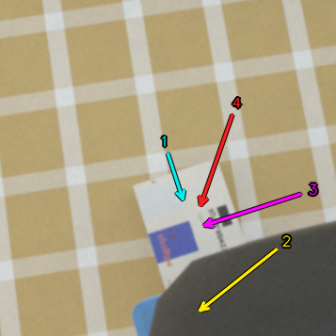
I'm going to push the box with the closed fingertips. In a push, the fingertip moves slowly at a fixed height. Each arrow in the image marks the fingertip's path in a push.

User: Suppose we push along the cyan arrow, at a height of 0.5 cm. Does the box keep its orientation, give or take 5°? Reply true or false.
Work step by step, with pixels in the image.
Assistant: The push goes from (168, 153) to (182, 199).
In the image, it goes mostly down.
The center of mass is at (193, 229).
The push's line passes through the center of mass.
Pushing down, through the center of mass, slides it with almost no turn.
Answer: true
